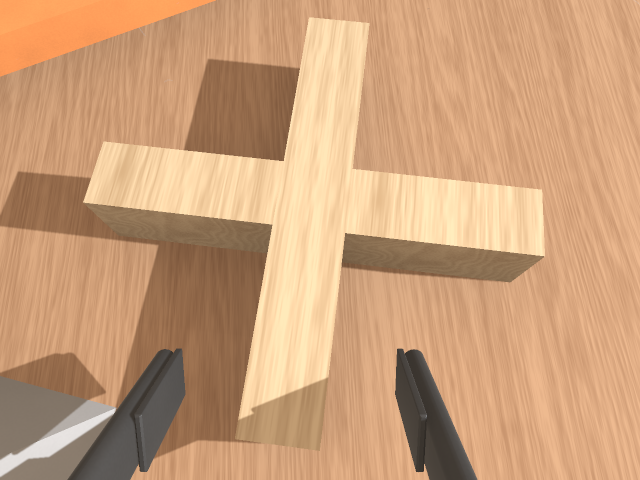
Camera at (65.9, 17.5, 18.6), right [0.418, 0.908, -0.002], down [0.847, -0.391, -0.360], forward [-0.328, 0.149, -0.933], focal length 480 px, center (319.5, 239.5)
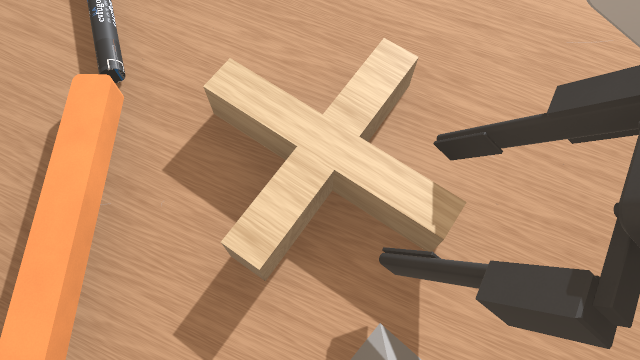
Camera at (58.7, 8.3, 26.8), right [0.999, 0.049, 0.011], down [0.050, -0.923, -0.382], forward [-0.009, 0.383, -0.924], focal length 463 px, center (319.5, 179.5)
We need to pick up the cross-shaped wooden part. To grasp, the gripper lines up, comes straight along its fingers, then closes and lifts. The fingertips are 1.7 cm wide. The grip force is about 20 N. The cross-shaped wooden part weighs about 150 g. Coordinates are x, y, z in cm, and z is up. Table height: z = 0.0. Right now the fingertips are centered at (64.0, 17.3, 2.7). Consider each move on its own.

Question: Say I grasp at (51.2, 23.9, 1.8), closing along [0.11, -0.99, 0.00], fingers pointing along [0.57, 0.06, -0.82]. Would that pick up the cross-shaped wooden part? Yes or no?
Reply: No

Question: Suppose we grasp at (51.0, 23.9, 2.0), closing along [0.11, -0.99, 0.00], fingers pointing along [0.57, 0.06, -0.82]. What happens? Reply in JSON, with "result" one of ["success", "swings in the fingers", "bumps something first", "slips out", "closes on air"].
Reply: {"result": "slips out"}

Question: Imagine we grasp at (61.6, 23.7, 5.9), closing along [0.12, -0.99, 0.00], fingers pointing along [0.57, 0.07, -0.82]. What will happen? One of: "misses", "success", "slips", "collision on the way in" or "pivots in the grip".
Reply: misses
